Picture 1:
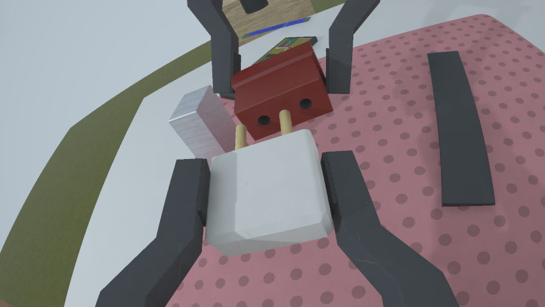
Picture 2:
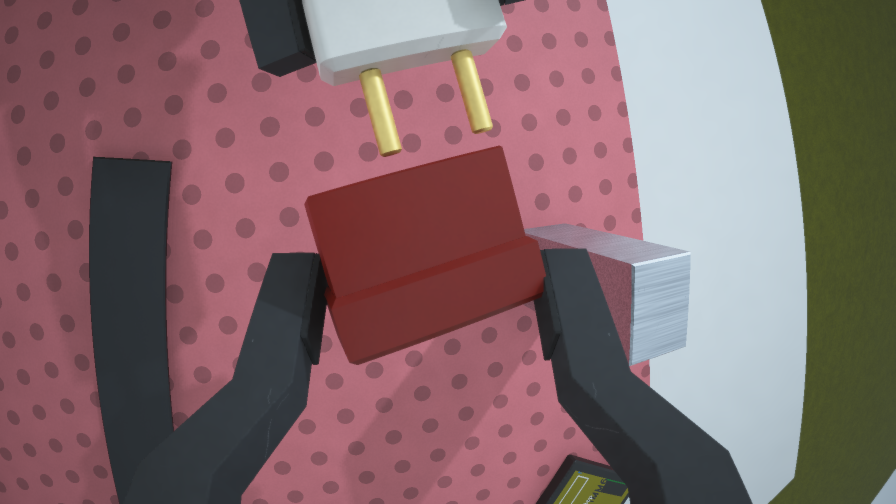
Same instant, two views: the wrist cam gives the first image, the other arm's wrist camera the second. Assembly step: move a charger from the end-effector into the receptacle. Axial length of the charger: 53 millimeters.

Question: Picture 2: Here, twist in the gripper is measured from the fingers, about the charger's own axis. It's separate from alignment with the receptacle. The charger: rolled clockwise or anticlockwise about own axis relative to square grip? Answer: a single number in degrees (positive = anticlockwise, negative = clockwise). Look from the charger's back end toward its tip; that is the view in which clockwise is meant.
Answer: 20
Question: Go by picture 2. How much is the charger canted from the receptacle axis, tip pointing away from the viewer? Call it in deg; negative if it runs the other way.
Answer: 0
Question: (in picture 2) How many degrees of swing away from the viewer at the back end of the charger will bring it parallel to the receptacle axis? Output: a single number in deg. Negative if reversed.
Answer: 0
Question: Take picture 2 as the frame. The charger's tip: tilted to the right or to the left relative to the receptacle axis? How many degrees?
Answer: 0°
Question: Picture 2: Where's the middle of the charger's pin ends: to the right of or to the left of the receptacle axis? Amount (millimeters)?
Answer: 9.3 mm right
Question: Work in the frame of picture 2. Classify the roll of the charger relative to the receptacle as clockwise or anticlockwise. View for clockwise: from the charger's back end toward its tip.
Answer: Clockwise
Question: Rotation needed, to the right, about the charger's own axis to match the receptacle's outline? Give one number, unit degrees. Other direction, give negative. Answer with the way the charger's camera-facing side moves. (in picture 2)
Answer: 5
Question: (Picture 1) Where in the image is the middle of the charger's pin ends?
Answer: [262, 120]
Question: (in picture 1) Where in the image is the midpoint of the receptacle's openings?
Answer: [284, 112]
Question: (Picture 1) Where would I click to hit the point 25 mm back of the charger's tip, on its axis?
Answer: [265, 168]
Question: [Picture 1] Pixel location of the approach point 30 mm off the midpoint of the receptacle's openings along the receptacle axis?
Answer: [292, 168]
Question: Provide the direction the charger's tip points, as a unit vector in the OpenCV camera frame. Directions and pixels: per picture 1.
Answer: [-0.06, -0.74, 0.67]
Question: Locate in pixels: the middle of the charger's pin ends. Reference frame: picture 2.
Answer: [438, 142]
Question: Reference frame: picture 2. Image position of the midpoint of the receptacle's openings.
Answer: [397, 173]
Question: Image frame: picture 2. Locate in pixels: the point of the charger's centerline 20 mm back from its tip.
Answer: [412, 48]
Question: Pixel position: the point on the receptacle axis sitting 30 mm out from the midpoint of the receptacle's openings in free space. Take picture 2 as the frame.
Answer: [359, 33]
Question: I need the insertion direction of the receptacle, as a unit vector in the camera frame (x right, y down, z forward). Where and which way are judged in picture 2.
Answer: [0.26, 0.95, 0.14]
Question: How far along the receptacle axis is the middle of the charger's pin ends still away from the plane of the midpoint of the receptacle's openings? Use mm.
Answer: 3.7 mm
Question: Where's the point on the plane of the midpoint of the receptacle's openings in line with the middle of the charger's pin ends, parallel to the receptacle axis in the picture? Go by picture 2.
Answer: [443, 160]
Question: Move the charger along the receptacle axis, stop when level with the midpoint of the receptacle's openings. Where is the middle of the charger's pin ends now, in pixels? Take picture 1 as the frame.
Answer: [262, 114]
